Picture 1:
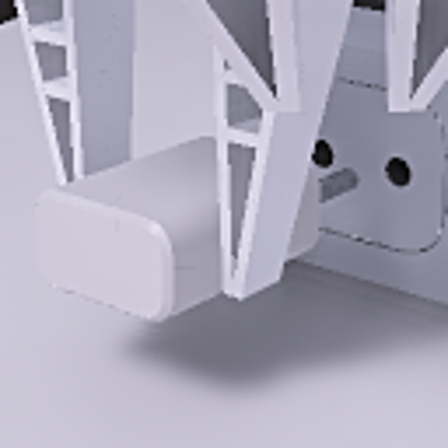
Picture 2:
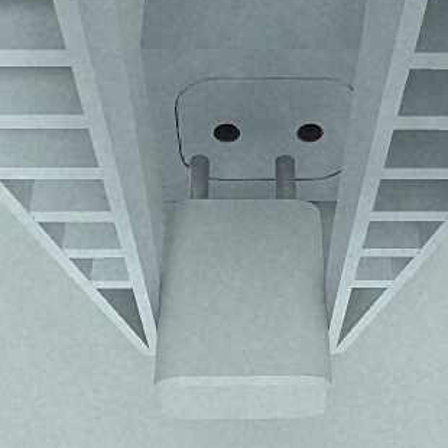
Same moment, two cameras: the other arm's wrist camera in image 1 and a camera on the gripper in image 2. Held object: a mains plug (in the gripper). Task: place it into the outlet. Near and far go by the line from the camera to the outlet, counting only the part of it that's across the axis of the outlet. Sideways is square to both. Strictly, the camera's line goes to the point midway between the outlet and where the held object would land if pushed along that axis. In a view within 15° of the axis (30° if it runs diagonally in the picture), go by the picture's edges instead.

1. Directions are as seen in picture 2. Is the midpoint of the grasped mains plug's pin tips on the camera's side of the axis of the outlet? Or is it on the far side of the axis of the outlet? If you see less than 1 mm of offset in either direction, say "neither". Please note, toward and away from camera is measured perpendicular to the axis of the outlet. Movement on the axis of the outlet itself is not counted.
neither
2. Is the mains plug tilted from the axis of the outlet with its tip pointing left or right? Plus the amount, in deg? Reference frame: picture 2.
0°
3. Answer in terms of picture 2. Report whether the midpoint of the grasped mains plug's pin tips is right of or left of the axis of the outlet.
left
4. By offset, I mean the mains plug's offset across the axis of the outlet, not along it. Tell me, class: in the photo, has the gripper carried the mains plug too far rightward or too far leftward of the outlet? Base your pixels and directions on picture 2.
It has carried it too far leftward.
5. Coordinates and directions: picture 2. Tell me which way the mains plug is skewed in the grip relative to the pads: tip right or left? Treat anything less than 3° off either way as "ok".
ok
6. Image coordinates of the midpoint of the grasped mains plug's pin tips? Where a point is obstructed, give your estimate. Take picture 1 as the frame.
[312, 168]
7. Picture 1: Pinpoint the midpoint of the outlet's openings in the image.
[359, 162]
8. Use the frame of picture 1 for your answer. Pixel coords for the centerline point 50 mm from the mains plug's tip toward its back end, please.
[132, 241]
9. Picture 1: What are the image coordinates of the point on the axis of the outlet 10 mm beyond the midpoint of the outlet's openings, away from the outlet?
[329, 175]
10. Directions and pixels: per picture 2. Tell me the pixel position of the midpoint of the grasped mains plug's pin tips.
[242, 159]
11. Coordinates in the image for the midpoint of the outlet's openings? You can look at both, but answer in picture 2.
[268, 133]
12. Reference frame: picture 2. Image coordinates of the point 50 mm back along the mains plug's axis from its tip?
[243, 361]
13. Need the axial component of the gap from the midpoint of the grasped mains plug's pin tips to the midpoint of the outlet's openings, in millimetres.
7.6 mm
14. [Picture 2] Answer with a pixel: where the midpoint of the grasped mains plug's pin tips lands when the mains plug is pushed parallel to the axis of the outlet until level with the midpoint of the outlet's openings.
[242, 134]
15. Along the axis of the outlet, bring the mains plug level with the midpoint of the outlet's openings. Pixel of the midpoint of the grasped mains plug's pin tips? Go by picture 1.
[335, 158]
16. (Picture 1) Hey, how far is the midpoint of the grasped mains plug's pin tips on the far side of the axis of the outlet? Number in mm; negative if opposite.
5.4
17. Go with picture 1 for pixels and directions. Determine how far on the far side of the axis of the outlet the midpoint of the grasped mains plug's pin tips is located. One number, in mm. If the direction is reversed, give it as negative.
5.4
